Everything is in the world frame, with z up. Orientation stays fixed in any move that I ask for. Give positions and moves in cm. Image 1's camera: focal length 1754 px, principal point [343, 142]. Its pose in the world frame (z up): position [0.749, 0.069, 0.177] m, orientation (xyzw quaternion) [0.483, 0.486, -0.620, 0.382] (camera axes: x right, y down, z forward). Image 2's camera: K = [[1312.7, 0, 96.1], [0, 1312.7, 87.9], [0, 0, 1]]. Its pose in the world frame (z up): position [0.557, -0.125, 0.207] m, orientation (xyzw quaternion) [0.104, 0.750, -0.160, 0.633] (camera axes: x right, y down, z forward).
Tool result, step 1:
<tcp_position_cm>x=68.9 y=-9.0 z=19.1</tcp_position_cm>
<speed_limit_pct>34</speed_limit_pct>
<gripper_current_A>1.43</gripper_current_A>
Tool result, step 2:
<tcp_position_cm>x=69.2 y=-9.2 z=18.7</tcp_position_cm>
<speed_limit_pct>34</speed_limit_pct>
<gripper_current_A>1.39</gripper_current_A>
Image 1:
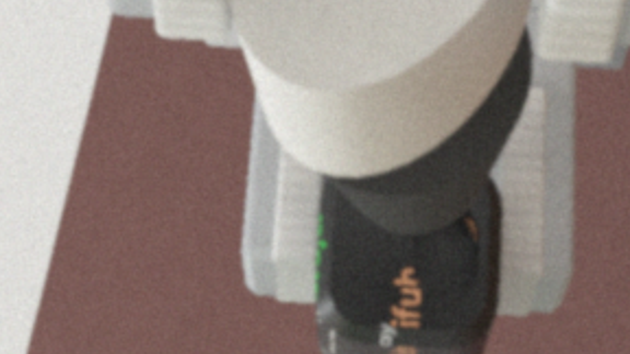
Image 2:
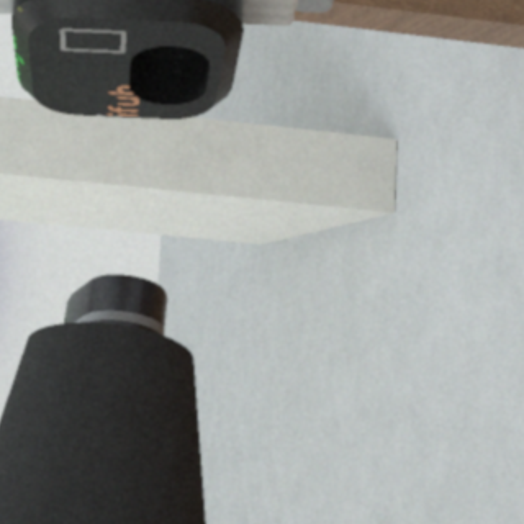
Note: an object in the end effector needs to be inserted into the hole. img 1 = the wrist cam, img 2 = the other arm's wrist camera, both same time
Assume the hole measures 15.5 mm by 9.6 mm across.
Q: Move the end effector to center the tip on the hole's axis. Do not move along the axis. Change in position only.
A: x=0.1 y=0.0 z=-0.5
